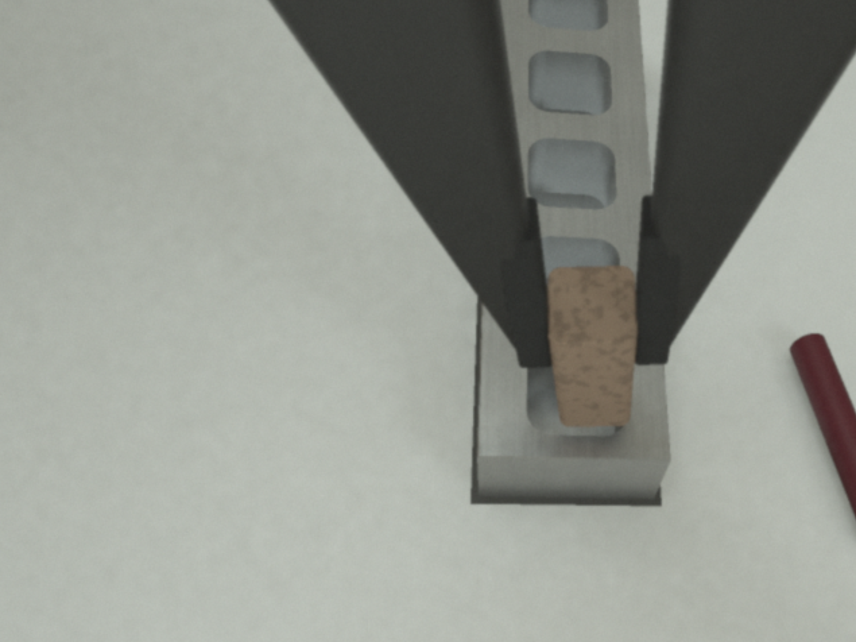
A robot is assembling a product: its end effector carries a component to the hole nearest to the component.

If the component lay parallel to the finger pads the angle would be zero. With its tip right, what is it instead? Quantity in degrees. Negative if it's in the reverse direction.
0
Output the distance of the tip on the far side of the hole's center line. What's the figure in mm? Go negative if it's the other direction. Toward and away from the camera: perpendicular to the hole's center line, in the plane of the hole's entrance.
-2.6
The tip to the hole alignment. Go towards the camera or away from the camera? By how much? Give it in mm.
2.6 mm away
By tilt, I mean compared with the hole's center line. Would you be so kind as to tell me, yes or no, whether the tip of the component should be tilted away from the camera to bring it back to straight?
No
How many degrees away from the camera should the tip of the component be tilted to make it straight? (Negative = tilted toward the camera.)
-6°
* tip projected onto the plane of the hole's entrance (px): [592, 403]
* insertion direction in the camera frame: [-0.12, 0.41, 0.91]
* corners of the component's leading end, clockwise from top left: [558, 363], [628, 361], [630, 426], [559, 427]
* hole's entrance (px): [576, 390]
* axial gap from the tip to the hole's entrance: 4.6 mm
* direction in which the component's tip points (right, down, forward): [0.00, 0.33, 0.94]
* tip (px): [594, 394]
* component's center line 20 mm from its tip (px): [593, 353]
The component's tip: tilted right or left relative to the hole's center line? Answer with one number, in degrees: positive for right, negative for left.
6
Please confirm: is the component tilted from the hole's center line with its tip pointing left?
no
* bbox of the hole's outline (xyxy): [526, 345, 628, 436]
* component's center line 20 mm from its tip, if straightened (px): [604, 346]
